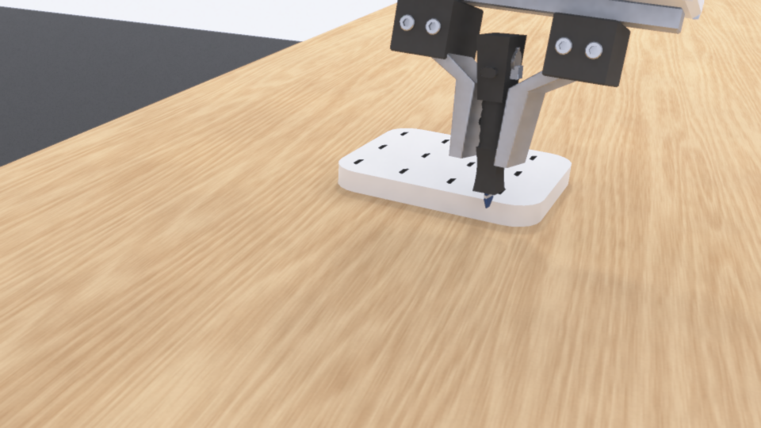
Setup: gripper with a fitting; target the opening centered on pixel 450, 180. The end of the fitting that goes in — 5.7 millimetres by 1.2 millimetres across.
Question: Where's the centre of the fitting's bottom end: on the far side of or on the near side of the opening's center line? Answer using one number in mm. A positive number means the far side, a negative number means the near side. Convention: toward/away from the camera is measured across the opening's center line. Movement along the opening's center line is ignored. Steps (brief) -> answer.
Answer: Tip at (487, 207), opening at (450, 180)
Gap along the axis ≈ 0.2 mm
Pushed straight in, it lands at (487, 208)
Its miss has a component of 23.5 px to the near side
Scale that way ≈ 1.11 px/mm
Offset = 23.5 / 1.11 = 21.2 mm
Answer: -21.2
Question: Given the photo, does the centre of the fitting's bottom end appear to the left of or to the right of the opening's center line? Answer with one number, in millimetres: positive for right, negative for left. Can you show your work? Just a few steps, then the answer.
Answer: Tip at (487, 207), opening at (450, 180)
Gap along the axis ≈ 0.2 mm
Pushed straight in, it lands at (487, 208)
Its miss has a component of 38.9 px right
Scale that way ≈ 3.16 px/mm
Offset = 38.9 / 3.16 = 12.3 mm
Answer: +12.3
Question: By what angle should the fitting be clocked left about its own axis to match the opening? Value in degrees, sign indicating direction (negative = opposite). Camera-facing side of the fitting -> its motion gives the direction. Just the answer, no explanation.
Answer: -6
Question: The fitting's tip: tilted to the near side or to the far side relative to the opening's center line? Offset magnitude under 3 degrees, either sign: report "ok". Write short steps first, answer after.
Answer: If it were straight, the fitting would be seen about 68° from end-on
It's seen about 74° from end-on
Its back end leans 74 - 68 = 6° to the far side, so its tip points to the near side
Answer: near side
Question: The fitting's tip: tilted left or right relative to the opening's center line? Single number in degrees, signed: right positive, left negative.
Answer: +1
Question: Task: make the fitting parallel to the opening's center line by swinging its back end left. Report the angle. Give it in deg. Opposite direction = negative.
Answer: -1
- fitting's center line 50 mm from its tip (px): (501, 40)
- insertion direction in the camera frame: [-0.06, 0.92, 0.39]
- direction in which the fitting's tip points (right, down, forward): [-0.04, 0.95, 0.30]
